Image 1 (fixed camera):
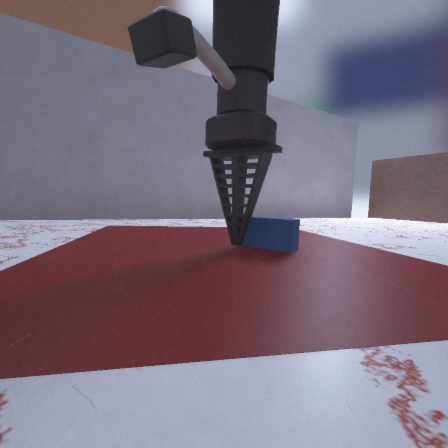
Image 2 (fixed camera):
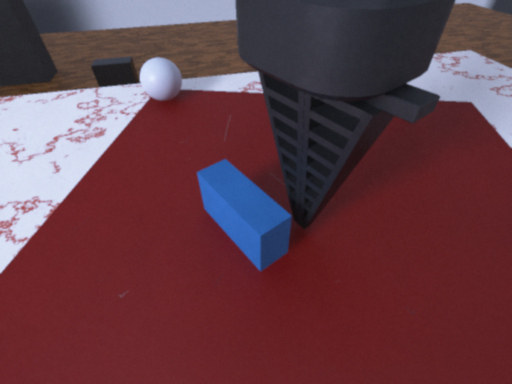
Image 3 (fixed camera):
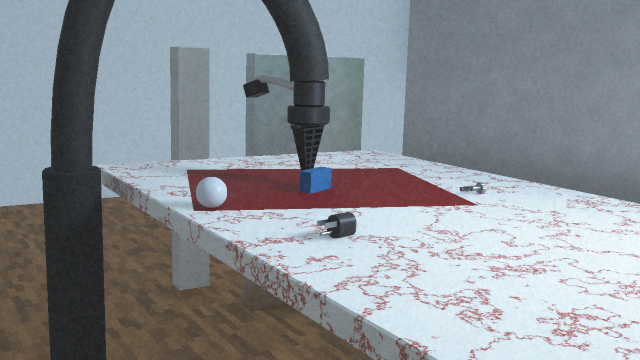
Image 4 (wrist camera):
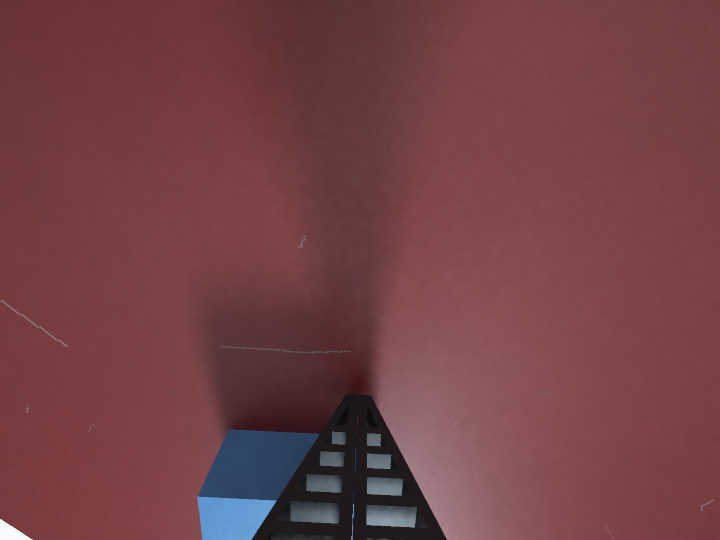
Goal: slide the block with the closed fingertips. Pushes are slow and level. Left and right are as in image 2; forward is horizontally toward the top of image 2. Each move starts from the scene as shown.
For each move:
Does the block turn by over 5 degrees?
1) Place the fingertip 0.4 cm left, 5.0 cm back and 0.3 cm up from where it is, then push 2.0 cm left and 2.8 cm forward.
No
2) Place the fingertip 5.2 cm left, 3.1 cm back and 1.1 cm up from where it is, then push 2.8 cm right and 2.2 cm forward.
Yes
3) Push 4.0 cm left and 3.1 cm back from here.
Yes
